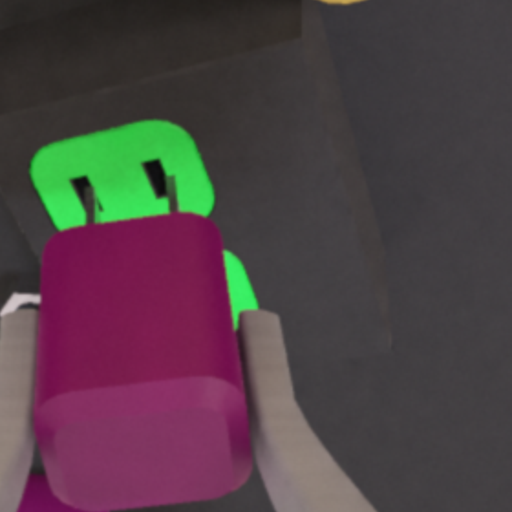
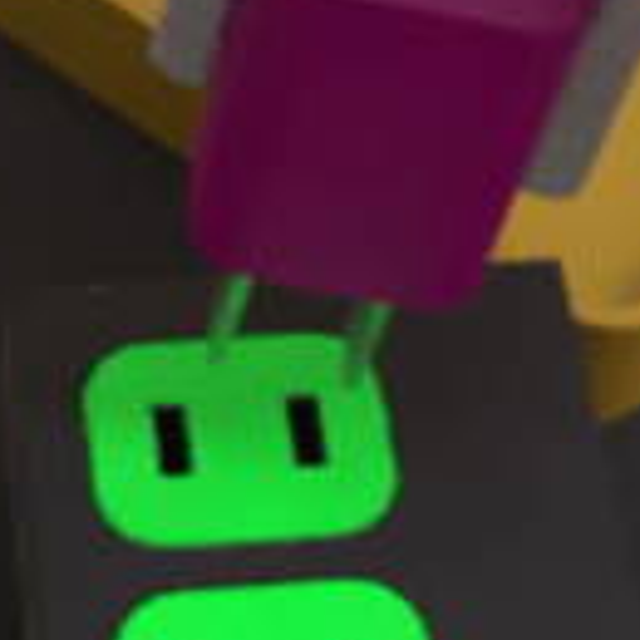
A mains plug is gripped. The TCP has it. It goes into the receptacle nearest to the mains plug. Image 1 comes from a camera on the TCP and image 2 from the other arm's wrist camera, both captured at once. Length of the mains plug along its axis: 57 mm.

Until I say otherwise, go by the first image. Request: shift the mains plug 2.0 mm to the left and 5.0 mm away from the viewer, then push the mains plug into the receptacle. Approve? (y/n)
No. Swing the mains plug's tail end 6° to the left and 7° away from the viewer, pivoting on its tip. Turn it 11° anticlockwise, as seen from its tail end. Then make that move, and slide it straight in.
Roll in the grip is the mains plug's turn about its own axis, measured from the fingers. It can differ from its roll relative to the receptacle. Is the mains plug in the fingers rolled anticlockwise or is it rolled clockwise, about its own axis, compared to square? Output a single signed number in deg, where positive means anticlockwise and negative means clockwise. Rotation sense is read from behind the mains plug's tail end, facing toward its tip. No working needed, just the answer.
10
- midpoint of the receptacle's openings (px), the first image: (121, 187)
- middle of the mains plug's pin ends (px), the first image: (132, 196)
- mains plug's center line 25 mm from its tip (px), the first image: (137, 294)
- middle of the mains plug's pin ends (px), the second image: (283, 353)
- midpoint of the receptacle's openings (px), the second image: (239, 435)
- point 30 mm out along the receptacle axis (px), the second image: (263, 243)
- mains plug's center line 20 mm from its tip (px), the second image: (334, 211)
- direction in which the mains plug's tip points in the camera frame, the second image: [-0.16, 0.53, 0.83]
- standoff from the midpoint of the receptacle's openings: 7.8 mm
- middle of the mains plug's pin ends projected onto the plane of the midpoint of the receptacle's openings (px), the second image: (276, 400)
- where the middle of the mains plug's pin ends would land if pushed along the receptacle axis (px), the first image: (137, 165)
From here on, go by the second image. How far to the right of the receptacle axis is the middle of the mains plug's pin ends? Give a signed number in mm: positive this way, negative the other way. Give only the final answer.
3.0
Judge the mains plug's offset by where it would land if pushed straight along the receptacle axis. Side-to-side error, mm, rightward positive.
3.0 mm
